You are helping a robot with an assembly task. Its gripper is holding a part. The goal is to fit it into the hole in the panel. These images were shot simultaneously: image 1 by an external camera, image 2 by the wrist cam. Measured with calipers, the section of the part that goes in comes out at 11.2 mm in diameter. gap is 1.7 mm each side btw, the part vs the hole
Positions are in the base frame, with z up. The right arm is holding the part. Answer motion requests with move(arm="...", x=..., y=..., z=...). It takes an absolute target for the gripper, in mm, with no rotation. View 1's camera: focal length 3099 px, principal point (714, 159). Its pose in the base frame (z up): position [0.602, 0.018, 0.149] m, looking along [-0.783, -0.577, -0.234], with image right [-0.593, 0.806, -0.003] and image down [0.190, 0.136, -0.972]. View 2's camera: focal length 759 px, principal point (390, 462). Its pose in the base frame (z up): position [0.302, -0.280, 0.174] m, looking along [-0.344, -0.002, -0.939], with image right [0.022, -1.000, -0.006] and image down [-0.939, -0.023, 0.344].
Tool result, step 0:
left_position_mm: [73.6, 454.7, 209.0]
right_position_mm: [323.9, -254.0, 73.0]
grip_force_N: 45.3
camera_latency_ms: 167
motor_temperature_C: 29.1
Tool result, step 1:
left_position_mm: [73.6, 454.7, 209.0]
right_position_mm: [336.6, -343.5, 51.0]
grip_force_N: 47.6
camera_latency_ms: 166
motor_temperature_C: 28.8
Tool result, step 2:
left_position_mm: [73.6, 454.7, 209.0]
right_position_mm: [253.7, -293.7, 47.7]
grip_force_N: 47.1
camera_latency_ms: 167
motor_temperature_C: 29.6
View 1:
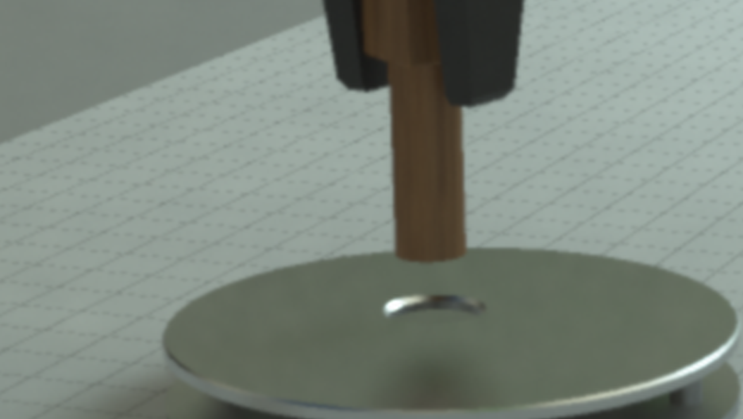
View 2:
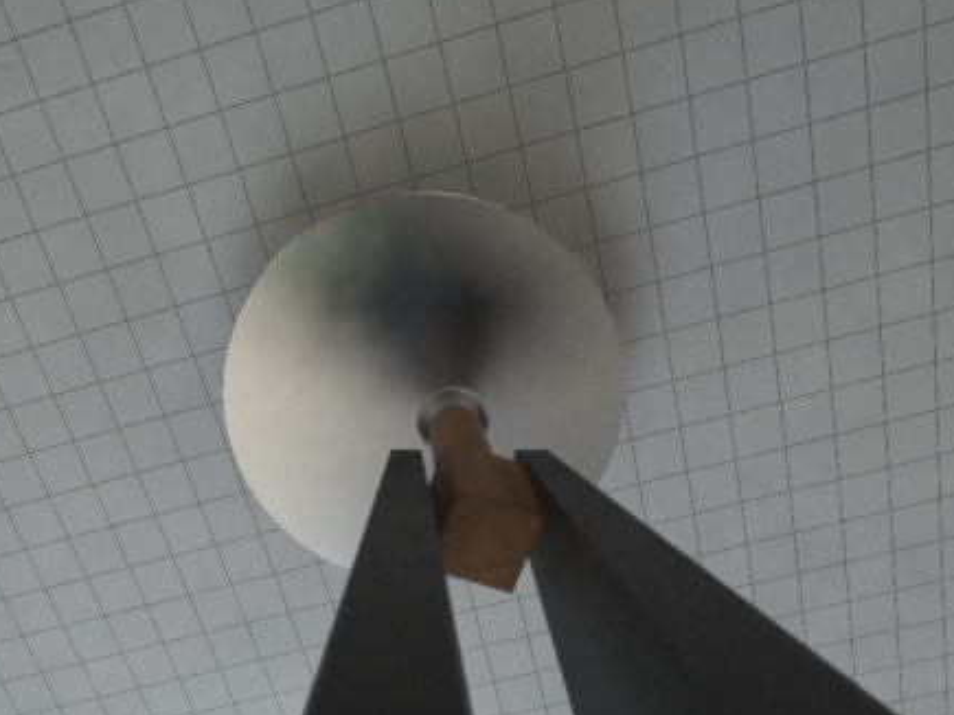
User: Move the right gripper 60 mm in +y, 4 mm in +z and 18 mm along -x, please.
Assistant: move(arm="right", x=235.7, y=-233.7, z=51.7)
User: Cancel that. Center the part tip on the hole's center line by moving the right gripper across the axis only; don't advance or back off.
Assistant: move(arm="right", x=252.7, y=-294.0, z=47.7)
